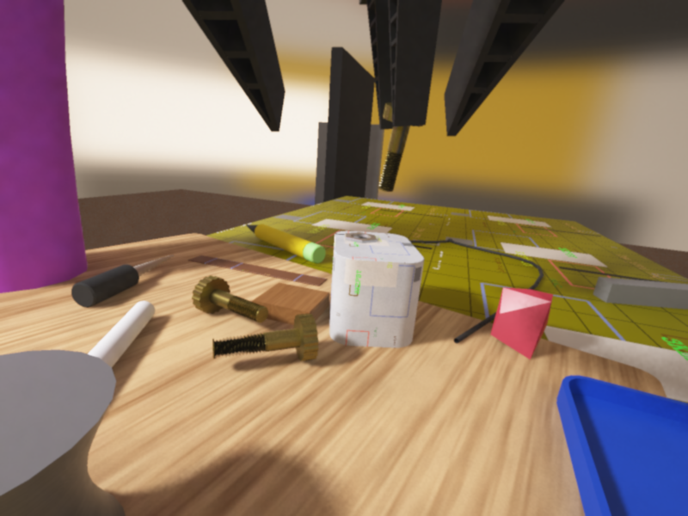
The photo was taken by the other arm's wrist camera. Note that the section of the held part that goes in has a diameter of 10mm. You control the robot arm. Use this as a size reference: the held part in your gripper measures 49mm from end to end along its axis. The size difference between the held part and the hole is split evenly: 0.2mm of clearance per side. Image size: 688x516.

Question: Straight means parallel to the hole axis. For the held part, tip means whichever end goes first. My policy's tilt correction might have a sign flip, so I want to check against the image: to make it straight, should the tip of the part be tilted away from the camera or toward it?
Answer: The tip should be tilted toward the camera.
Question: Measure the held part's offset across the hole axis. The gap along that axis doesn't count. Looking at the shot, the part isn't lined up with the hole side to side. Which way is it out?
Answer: Right
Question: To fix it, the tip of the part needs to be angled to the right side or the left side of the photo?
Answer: It needs to be angled to the right side.
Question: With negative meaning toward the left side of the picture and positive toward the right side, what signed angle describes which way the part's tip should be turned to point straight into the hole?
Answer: +7°
